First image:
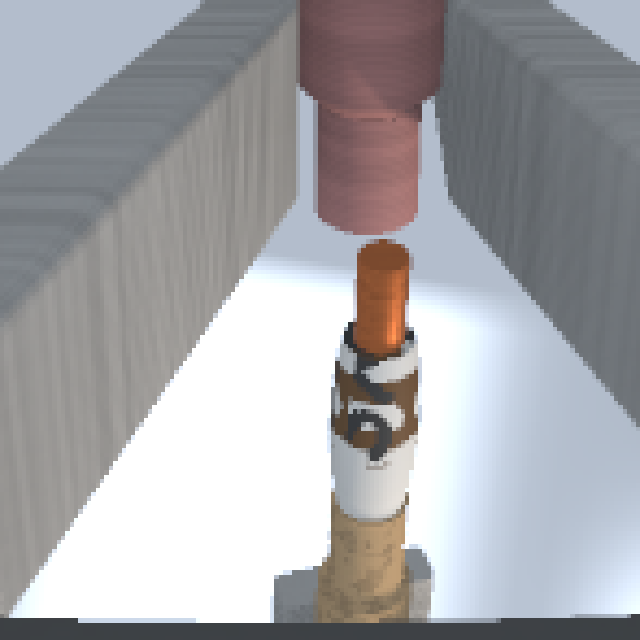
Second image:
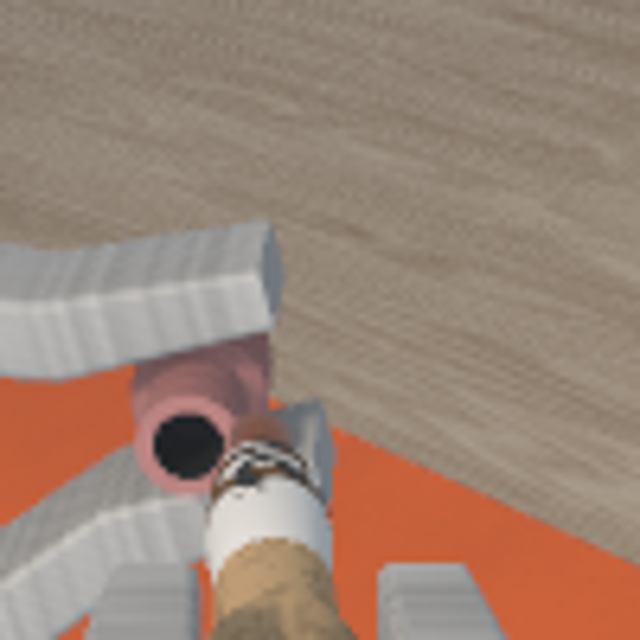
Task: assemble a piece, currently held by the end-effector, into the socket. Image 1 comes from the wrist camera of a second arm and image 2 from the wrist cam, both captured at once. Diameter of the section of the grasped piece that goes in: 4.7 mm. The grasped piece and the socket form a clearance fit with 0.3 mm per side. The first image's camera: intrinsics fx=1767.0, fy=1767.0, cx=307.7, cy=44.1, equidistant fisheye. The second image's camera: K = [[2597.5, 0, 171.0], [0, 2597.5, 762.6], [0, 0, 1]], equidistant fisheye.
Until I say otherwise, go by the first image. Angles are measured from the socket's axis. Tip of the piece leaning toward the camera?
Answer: Yes
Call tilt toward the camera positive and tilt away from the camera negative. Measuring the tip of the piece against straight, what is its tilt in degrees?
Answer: +4°
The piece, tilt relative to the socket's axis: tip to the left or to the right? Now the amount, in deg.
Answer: Right, 1 degree
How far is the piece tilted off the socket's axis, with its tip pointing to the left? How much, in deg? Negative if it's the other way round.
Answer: -1
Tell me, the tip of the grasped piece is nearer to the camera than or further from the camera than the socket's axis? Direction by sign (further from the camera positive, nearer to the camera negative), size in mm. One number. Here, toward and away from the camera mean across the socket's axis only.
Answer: 6.8
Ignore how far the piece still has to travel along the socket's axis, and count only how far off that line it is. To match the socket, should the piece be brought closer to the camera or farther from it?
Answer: Closer
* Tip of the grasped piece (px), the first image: (384, 255)
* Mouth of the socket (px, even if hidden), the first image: (366, 207)
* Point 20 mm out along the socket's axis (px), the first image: (361, 402)
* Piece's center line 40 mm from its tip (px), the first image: (365, 566)
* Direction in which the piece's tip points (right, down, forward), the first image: [0.02, -0.86, -0.51]
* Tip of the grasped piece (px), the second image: (259, 440)
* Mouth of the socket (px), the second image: (188, 446)
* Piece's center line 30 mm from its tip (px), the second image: (274, 595)
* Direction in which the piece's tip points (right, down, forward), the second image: [0.00, -0.44, 0.90]
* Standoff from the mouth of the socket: 9.0 mm
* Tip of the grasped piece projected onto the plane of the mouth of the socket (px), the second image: (265, 402)
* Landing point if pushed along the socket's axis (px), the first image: (386, 165)
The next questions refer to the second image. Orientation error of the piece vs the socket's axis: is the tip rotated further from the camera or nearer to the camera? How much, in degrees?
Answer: Further, 1 degree
